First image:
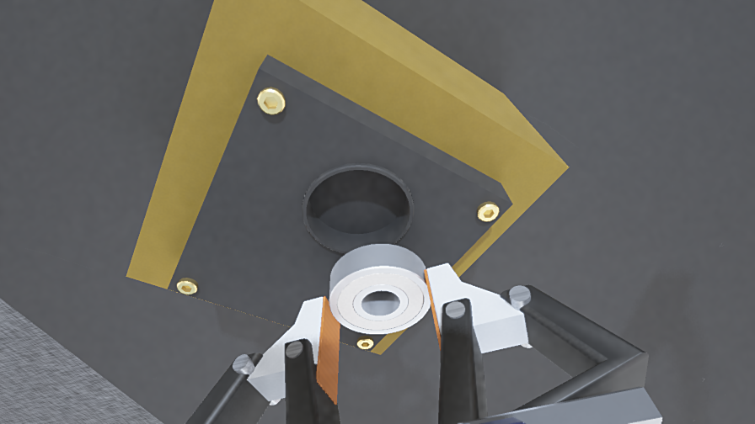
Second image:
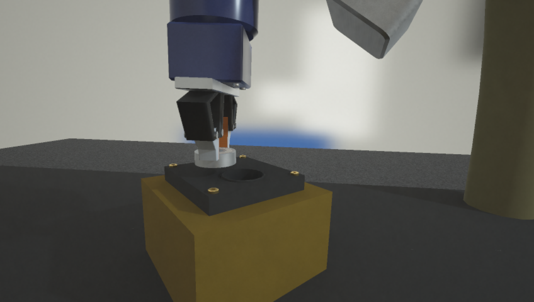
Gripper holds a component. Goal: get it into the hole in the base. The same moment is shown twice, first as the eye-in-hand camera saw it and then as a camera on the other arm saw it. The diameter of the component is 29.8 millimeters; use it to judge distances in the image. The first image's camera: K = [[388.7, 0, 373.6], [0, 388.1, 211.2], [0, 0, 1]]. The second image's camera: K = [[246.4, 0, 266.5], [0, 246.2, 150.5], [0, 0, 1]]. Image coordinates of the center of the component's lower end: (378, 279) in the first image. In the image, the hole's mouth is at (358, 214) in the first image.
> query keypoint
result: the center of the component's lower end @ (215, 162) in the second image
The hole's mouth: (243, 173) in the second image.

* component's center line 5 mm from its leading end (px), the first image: (379, 292)
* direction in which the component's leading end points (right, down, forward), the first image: [-0.06, -0.60, 0.79]
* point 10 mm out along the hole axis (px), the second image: (243, 160)
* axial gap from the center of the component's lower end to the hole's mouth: 7.6 mm
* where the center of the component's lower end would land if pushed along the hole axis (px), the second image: (215, 172)
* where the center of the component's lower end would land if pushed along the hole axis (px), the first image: (377, 262)
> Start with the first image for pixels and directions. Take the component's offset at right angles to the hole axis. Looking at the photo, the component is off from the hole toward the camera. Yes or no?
No
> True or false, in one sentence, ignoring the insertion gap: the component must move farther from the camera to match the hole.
False, it must not move farther from the camera.
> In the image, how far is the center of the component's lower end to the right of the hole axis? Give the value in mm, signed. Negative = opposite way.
5.0
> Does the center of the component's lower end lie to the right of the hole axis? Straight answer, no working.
yes
